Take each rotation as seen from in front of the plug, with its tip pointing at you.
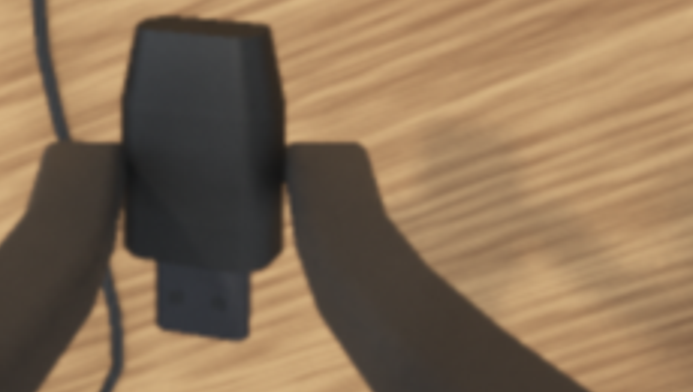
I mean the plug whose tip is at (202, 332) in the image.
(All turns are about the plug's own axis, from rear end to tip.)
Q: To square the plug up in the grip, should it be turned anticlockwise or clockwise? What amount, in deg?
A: Clockwise, 21°
